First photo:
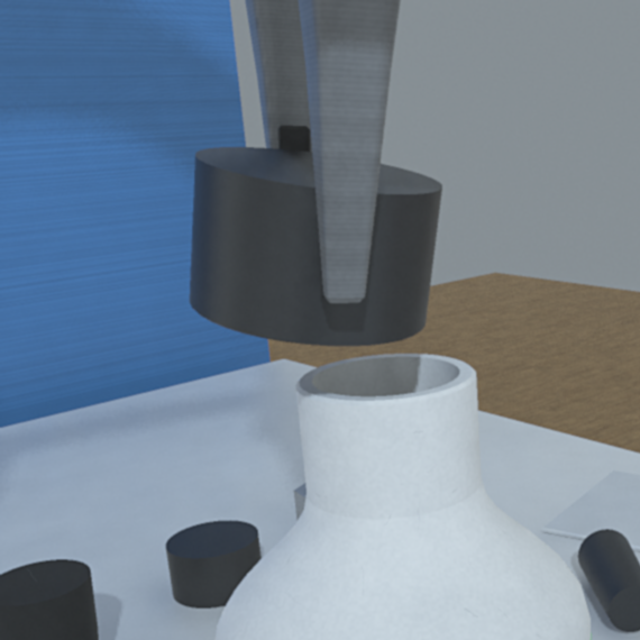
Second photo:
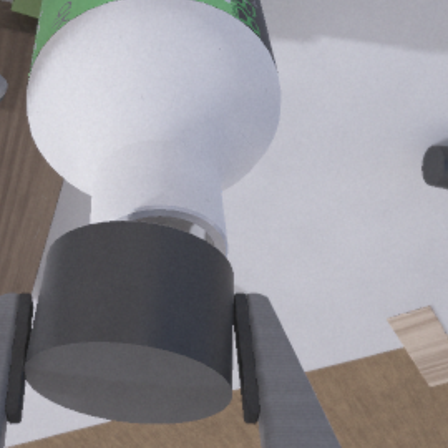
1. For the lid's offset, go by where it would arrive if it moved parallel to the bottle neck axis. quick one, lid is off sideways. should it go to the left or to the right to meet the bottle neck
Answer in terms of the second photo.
to the right

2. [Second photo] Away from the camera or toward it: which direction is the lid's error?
Toward the camera.

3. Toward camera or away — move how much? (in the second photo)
11 mm away from the camera.

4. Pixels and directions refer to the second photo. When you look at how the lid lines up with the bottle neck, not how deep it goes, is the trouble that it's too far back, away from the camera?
No

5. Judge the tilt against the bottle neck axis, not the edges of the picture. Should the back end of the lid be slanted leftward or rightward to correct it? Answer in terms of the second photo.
It should be slanted rightward.

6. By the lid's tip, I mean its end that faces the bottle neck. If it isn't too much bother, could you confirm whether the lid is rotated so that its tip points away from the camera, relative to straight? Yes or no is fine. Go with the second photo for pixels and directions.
No

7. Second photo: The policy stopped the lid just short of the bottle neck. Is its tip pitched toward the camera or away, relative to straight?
Its tip is pitched toward the camera.
